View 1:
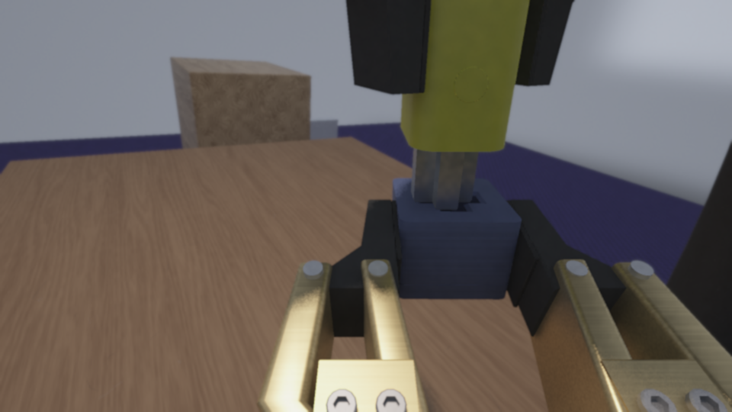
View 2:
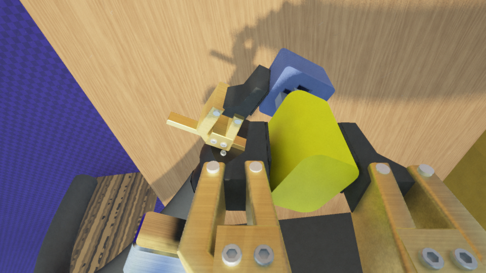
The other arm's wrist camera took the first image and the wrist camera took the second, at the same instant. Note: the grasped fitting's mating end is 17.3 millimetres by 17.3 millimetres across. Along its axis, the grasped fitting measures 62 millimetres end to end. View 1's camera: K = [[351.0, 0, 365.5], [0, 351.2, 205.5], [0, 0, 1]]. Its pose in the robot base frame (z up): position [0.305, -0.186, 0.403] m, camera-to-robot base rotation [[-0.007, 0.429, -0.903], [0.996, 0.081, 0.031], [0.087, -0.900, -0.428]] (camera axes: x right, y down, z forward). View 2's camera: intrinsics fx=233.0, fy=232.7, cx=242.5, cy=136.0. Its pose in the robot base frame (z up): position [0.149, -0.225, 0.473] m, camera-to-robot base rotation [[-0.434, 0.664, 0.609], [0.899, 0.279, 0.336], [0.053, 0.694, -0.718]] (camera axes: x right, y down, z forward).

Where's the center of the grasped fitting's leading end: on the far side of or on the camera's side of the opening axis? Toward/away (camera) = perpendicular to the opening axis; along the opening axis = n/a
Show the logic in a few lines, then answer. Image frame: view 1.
View 1: leading end at (440, 198), opening at (449, 197)
View 2: leading end at (290, 100), opening at (295, 100)
Let g be the gap along the axis, d the offset away from view 1's camera, and s the offset to the right in view 1
s ≈ -2.6 mm
In view 1 it looks -0.6 mm out along the axis: 0.92 g + 0.39 d + 0.01 s = -0.6
In view 2 it looks -3.0 mm across the axis (right is positive): 0.87 d + 0.5 s = -3.0
Solving: g = 0.2 mm, d = -2.0 mm
So: Camera's side
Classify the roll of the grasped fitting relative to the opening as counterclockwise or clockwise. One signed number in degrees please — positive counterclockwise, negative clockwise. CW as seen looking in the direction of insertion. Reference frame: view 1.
+1
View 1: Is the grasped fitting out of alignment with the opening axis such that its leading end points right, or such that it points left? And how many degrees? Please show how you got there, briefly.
Leading end at (440, 198)
50 mm back along its center line: (459, 11)
If it were straight, that would be at (459, 11)
The difference has a component of 0.0 px right
At about 4.2 px/mm, that's 0.0 / 4.2 = 0.0 mm
Its rear end leans asin(0.0 / 50) = 0° that way
So: 0°
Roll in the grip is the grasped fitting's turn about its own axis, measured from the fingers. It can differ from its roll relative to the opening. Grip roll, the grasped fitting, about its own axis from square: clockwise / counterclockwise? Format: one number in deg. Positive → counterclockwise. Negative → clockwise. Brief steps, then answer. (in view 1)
Across its leading end, its midline runs from (413, 198) to (467, 198)
Square in the fingers, that would run from (417, 203) to (461, 193)
So it's rolled about 24° clockwise
So: -24
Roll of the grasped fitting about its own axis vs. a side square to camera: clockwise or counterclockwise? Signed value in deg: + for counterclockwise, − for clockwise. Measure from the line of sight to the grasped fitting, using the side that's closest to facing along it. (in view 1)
+14
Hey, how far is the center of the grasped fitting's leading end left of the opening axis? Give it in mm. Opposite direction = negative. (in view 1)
+2.6
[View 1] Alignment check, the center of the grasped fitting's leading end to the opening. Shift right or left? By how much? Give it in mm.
2.6 mm right
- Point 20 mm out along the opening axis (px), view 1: (456, 132)
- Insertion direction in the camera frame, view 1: [0.00, 0.91, 0.42]
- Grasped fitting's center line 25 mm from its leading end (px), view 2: (296, 127)
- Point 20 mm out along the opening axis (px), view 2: (301, 121)
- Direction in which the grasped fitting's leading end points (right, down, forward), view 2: [0.02, -0.66, 0.75]
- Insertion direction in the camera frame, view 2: [0.02, -0.66, 0.75]
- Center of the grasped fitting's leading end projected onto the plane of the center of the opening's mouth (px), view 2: (290, 100)
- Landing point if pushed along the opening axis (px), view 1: (440, 198)
